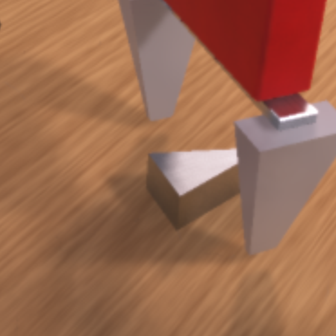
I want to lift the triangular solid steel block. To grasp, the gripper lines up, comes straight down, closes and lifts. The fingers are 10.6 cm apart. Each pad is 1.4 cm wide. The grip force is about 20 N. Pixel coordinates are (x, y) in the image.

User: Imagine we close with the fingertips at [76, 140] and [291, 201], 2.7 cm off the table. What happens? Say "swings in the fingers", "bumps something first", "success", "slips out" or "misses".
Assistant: misses
